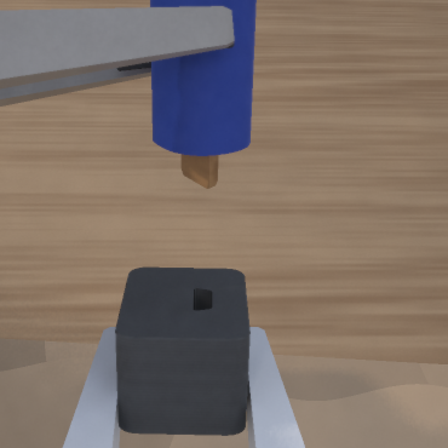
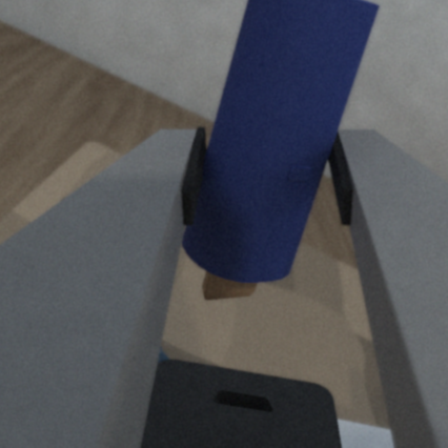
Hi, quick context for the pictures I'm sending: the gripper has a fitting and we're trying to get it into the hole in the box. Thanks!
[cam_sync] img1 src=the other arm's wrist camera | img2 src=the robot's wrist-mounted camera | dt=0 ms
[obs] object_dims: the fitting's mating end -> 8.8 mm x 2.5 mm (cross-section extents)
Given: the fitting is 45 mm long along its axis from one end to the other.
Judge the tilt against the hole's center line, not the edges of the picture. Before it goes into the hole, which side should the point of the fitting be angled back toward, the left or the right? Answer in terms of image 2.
It should be angled back toward the right.

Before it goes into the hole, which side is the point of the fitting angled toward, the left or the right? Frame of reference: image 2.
It's angled toward the left.

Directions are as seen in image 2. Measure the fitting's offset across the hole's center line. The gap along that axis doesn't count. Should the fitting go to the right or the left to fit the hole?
It should go to the right.

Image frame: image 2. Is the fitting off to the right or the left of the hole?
It's off to the left.

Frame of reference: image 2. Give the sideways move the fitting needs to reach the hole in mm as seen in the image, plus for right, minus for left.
+6 mm

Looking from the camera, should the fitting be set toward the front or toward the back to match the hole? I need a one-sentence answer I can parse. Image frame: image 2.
It should be set toward the back.

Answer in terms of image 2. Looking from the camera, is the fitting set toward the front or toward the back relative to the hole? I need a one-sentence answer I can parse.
It is set toward the front.

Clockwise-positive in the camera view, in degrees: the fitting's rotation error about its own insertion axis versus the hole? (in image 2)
-32°
